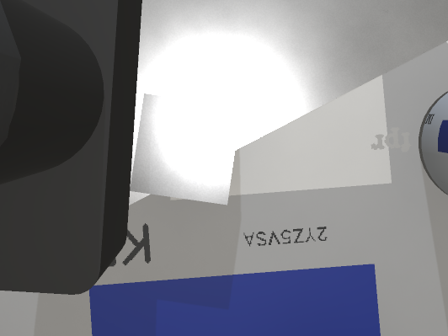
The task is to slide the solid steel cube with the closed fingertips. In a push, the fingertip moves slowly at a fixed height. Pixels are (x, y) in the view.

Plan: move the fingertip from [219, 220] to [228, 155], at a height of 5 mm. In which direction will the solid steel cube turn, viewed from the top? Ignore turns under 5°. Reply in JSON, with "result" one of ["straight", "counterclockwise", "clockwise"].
{"result": "counterclockwise"}
